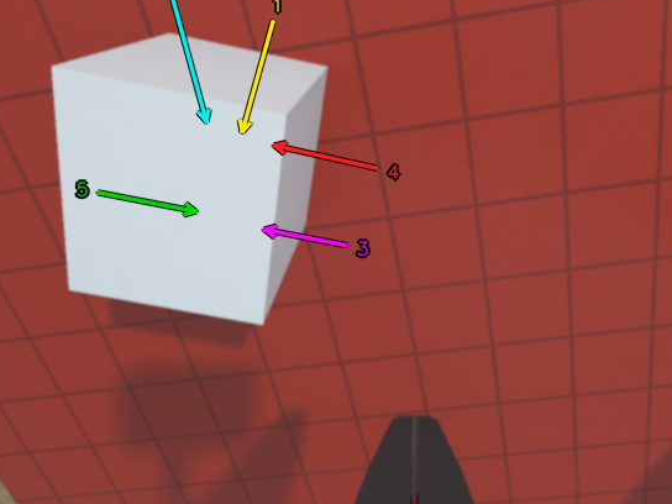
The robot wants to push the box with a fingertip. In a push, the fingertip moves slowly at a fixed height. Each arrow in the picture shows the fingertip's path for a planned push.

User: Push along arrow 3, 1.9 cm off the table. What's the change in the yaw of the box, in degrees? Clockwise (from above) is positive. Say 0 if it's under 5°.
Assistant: 29
